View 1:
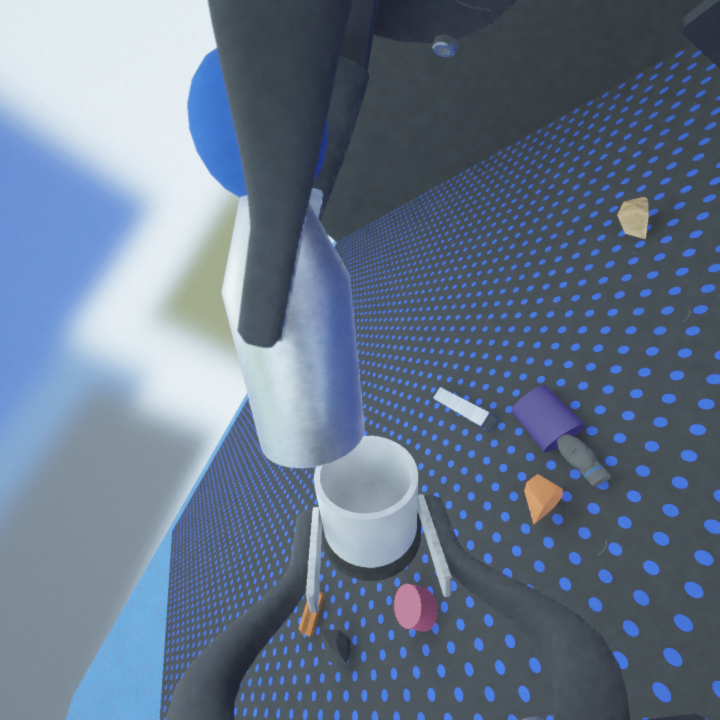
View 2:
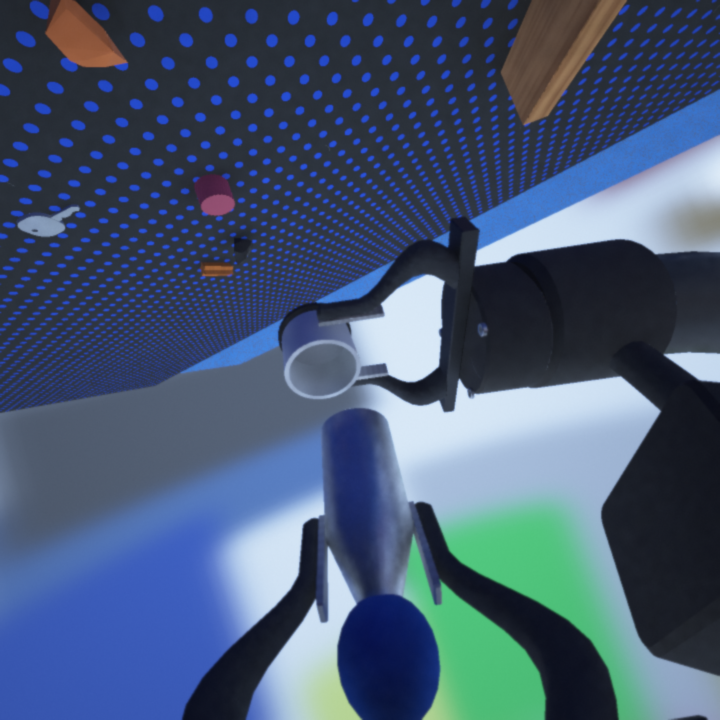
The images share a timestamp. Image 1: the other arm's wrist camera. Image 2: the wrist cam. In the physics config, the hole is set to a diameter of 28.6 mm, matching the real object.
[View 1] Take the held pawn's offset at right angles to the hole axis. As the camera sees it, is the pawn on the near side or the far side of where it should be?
the near side

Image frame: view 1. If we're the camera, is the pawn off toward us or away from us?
toward us

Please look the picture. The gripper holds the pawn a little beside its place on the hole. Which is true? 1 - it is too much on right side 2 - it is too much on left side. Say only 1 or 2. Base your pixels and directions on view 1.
2

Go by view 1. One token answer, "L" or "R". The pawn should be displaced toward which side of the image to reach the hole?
R

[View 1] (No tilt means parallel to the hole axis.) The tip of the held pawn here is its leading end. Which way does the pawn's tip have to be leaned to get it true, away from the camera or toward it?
Away

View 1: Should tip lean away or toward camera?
away
